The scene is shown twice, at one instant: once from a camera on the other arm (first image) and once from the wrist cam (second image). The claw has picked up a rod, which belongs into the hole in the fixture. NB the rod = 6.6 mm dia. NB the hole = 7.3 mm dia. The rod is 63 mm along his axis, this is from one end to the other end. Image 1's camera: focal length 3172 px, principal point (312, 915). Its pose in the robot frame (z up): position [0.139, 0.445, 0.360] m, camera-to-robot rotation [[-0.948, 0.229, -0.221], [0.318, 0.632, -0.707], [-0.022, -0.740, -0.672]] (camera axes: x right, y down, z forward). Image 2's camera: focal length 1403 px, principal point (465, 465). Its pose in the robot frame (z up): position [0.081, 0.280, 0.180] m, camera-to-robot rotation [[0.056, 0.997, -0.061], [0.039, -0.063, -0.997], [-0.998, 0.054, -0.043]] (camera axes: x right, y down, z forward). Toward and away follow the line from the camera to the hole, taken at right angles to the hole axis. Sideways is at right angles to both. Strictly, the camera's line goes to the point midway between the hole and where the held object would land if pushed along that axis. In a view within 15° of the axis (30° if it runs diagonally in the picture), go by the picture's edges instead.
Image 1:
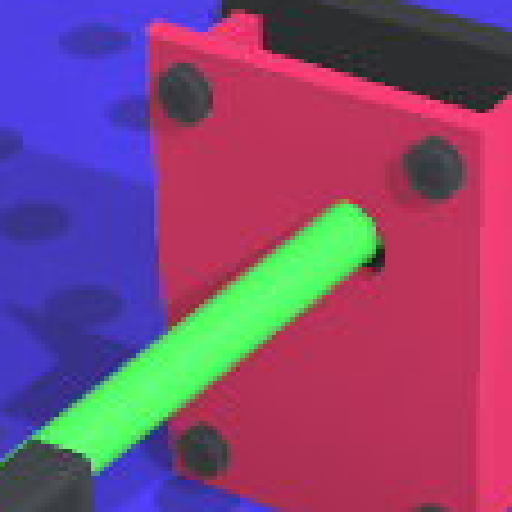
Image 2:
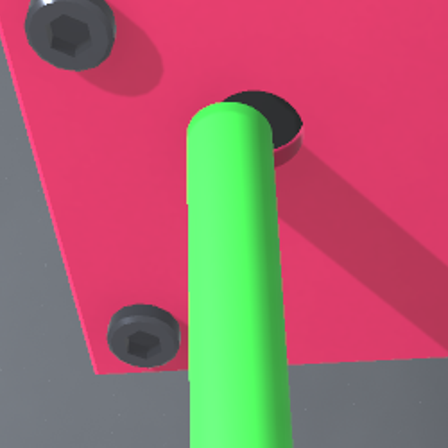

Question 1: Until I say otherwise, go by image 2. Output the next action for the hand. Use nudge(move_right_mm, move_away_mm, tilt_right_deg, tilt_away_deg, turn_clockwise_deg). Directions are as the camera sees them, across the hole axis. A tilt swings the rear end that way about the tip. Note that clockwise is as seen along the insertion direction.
nudge(2.1, -0.4, -4, -4, 0)
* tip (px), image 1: (351, 231)
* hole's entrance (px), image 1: (355, 247)
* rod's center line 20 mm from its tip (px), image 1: (230, 325)
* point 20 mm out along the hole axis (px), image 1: (246, 336)
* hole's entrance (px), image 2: (256, 131)
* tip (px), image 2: (229, 136)
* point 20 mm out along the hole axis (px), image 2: (248, 300)
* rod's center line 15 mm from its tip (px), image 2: (235, 271)
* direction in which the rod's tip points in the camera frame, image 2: [-0.13, -0.79, 0.60]
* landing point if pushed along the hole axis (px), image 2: (230, 132)
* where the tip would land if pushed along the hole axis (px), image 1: (354, 229)
